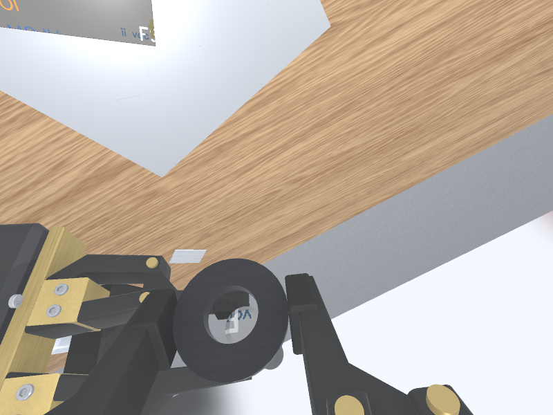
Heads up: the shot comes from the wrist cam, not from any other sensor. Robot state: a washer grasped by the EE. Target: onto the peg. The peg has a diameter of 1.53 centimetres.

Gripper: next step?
It's lined up and straight, so slide it straight on.
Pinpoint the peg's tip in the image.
x=244, y=326
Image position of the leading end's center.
x=234, y=316
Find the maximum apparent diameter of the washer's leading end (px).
120 px
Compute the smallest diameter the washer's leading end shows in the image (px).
106 px
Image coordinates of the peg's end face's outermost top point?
x=245, y=310
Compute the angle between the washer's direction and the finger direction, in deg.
52.7°
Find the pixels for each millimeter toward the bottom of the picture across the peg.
3.0
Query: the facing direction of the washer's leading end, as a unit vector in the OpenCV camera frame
[0.04, 0.55, 0.83]
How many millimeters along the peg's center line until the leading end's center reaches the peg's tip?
Unclear when looking along the axis: about 13 to 25 mm. A side view would settle it.
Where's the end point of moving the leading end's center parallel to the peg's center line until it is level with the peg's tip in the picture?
x=243, y=326
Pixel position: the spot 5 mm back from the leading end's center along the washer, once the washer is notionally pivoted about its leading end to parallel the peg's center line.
x=231, y=313
